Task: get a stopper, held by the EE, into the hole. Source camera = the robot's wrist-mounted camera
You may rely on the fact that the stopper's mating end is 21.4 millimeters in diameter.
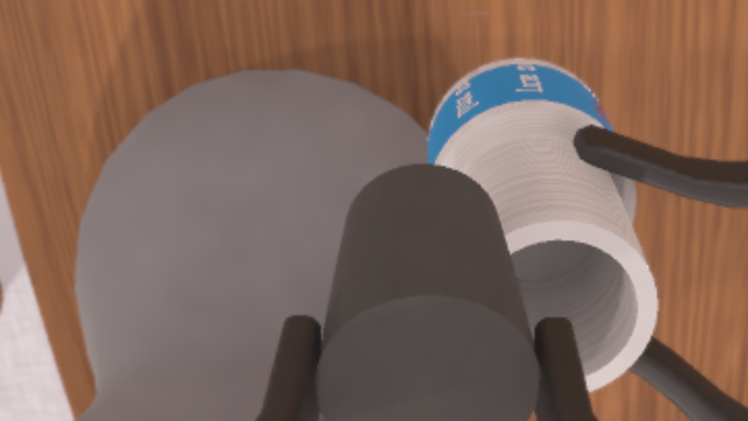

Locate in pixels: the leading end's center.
(422, 233)
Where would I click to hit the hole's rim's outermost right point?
(637, 305)
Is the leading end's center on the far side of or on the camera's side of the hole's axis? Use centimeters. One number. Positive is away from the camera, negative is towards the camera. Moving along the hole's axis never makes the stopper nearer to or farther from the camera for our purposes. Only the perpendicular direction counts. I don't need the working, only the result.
-1.50
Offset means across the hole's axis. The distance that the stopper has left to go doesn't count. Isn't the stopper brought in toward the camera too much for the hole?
Yes
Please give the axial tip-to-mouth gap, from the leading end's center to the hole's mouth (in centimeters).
0.18 cm
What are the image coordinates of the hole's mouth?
(556, 314)
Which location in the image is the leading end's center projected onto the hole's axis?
(557, 321)
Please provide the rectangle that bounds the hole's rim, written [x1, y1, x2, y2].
[473, 240, 637, 383]
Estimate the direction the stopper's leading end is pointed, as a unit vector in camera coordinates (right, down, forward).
[-0.03, -0.60, 0.80]
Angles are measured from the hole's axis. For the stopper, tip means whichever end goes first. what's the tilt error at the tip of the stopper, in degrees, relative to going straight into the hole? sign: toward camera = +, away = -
+5°
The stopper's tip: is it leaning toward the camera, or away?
toward
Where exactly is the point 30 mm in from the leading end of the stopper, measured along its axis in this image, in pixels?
(428, 387)
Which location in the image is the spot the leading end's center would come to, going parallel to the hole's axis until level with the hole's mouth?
(422, 226)
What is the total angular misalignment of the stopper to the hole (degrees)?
5°
